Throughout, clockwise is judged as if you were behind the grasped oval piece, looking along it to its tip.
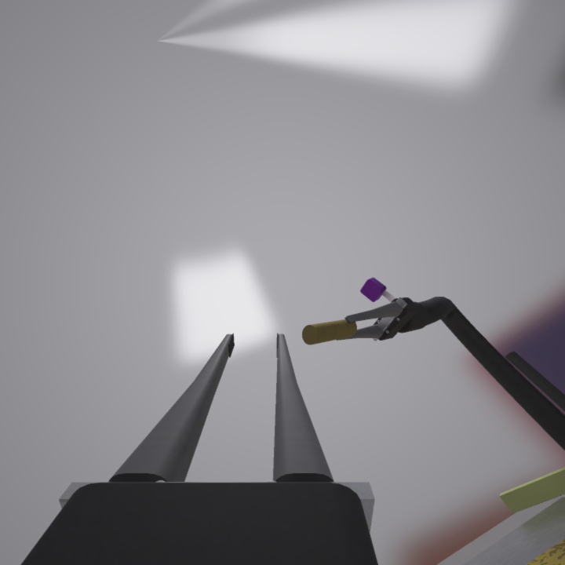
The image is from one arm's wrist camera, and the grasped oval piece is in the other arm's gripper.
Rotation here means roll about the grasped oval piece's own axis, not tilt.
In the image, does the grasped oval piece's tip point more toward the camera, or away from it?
Toward
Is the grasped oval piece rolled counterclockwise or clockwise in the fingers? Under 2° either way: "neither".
Counterclockwise
